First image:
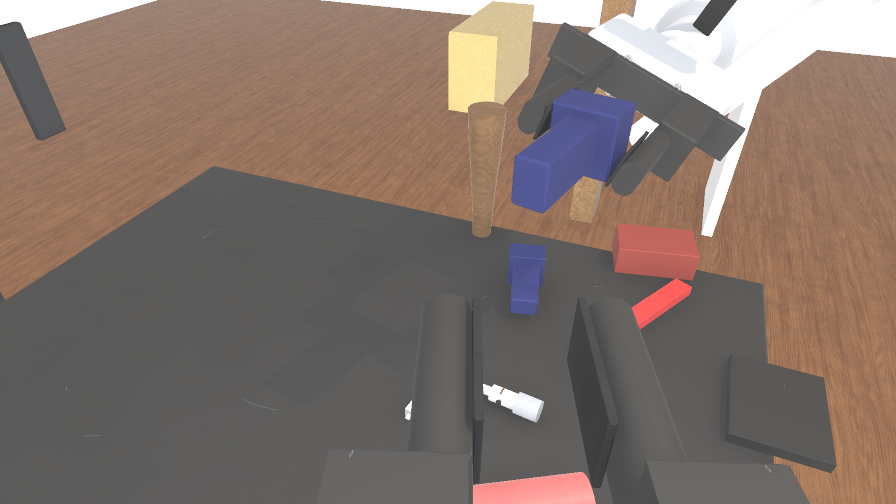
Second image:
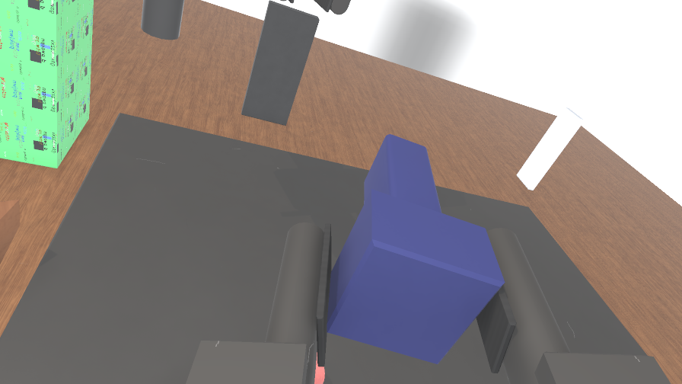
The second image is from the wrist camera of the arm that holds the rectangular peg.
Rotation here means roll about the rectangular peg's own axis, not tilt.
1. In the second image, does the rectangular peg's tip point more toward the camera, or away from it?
Away
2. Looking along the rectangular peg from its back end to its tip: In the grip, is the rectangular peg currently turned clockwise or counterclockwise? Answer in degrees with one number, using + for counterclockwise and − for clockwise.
-20
